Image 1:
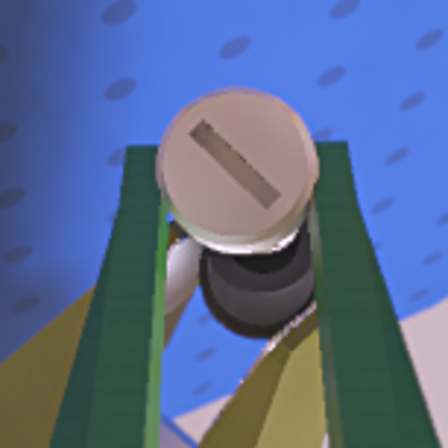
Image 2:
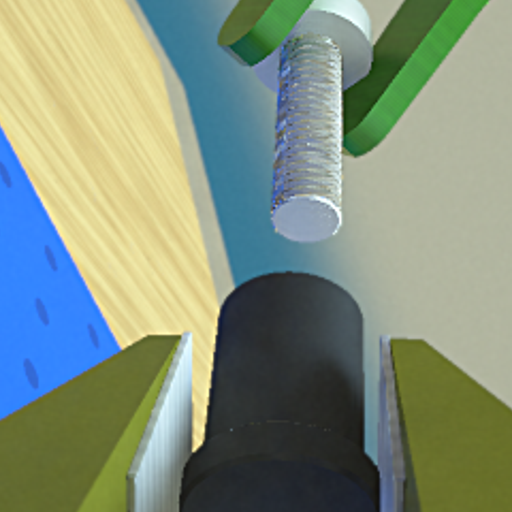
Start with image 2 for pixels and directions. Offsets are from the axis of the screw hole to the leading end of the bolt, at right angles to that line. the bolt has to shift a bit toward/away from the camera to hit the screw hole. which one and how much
away, 1 mm

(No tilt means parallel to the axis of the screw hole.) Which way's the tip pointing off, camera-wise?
Away from the camera.

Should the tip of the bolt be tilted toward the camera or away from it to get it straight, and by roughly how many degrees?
Toward the camera, 8°

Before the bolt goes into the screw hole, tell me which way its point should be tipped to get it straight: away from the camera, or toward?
Toward

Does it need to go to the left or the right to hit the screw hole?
left

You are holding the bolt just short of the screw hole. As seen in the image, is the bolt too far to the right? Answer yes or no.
Yes
